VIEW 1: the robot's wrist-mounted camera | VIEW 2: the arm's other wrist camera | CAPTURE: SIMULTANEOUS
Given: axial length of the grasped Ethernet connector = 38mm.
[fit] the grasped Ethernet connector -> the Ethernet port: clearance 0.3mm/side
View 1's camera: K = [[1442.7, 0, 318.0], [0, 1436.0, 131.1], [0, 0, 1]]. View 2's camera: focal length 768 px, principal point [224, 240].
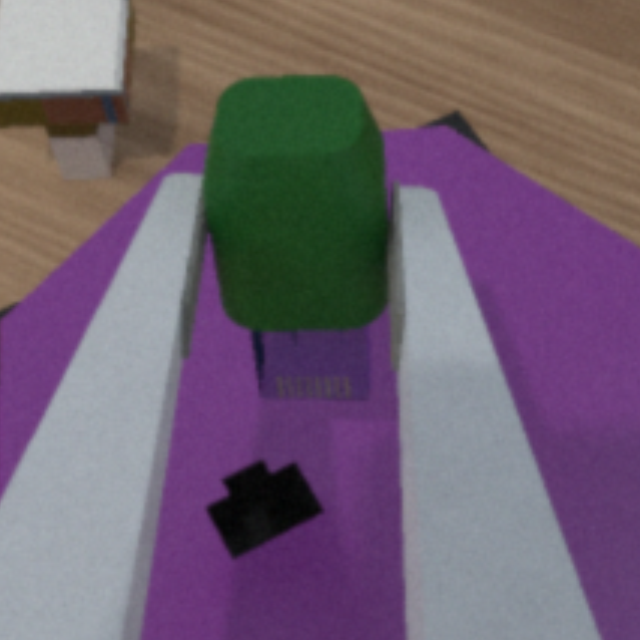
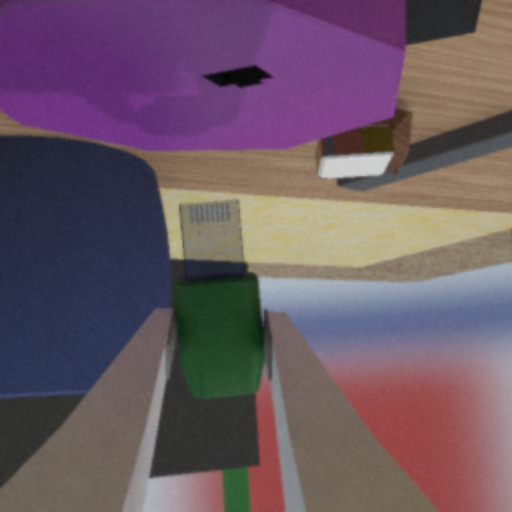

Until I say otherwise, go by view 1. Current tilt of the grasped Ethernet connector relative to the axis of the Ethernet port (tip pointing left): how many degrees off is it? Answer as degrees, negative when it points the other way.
-7

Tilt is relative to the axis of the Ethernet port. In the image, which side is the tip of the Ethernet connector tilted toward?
Right

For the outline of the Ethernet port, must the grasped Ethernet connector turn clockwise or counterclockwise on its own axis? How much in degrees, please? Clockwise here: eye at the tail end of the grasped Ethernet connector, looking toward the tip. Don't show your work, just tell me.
counterclockwise, 32°

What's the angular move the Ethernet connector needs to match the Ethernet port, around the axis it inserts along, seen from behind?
32 degrees counterclockwise

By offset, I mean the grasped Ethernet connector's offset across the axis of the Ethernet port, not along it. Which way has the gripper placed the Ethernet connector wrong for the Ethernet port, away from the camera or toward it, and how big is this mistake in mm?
Away from the camera, 6 mm.

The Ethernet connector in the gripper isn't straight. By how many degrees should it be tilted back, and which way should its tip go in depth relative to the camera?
11°, tip away from the camera

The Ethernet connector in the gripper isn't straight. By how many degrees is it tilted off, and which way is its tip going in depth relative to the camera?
11°, tip toward the camera

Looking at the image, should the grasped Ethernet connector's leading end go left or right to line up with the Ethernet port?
left

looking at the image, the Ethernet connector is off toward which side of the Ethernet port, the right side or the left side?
the right side

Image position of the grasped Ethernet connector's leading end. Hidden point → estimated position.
[316, 375]

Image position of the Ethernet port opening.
[264, 509]

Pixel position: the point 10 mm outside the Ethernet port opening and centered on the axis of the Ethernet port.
[266, 475]

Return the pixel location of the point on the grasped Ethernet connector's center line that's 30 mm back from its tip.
[295, 175]

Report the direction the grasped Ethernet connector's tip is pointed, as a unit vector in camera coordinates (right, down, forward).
[0.07, 0.74, 0.67]

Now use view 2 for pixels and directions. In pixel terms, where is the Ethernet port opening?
[237, 76]

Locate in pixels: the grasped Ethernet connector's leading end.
[208, 201]

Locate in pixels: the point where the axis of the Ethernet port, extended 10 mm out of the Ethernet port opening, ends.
[236, 126]

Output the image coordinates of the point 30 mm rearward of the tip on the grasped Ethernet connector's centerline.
[222, 351]

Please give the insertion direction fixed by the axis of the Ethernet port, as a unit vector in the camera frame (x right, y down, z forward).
[0.03, -0.99, 0.15]

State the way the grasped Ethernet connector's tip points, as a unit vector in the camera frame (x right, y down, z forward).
[-0.09, -0.99, -0.05]

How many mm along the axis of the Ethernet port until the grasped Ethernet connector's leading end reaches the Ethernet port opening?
24 mm

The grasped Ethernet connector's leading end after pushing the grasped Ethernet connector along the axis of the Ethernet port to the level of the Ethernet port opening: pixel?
[212, 86]

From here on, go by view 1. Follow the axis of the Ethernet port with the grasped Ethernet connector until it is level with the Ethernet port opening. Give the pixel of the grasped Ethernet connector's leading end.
[307, 465]

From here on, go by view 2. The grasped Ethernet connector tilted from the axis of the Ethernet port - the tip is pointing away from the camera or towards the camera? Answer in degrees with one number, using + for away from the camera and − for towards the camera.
-11

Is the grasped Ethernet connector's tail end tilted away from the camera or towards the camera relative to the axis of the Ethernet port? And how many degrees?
away, 11°
